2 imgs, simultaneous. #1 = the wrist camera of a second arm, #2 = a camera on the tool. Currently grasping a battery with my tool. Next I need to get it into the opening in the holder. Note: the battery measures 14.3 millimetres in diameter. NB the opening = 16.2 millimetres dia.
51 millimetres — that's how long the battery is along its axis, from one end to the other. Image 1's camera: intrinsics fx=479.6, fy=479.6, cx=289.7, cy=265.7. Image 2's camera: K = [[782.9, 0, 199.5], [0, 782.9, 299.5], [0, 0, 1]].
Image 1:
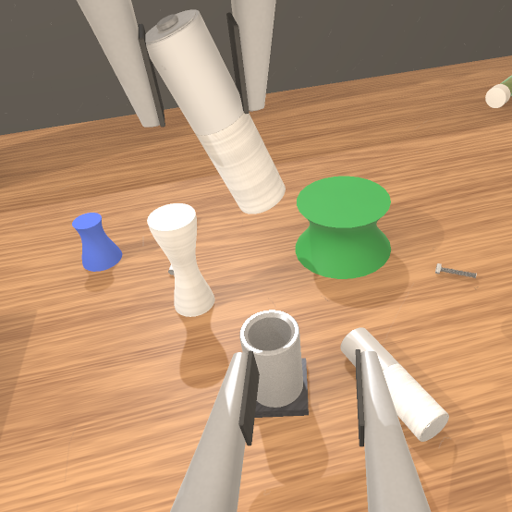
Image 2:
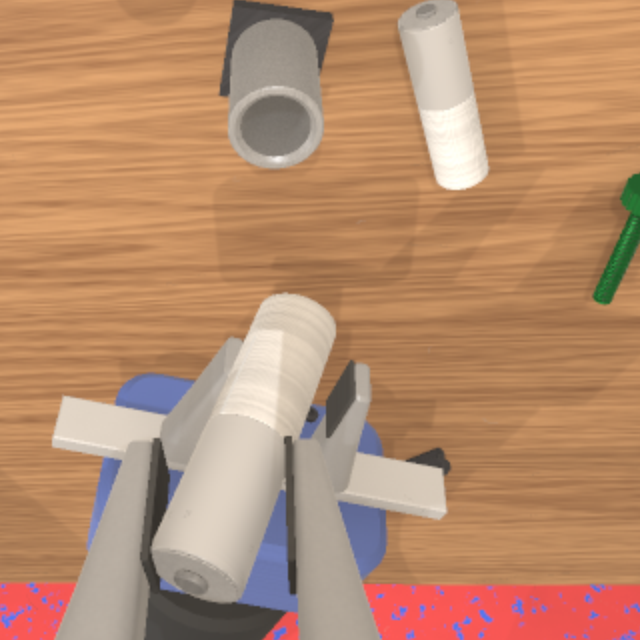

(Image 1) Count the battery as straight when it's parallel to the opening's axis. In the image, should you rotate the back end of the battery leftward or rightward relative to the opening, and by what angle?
Rightward, 18.3°
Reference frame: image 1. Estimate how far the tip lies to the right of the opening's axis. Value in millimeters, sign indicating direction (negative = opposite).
3
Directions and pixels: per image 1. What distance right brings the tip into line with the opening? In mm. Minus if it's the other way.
-3
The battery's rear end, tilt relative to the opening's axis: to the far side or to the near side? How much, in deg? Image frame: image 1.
3.1 deg to the near side
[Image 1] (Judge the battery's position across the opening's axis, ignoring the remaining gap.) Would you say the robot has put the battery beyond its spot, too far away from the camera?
No
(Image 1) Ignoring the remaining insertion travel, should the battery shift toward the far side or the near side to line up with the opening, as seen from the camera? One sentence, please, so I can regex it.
It should shift toward the far side.
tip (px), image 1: [262, 197]
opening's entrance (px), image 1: [269, 331]
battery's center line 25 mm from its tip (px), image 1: [222, 123]
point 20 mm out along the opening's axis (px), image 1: [263, 291]
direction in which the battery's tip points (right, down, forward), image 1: [0.37, 0.64, 0.67]
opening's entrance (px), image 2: [275, 130]
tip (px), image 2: [297, 320]
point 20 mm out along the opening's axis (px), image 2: [276, 183]
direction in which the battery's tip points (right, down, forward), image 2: [0.37, -0.69, 0.62]
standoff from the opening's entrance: 58 mm
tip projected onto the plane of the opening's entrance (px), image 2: [289, 136]
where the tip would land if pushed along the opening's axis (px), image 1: [278, 333]
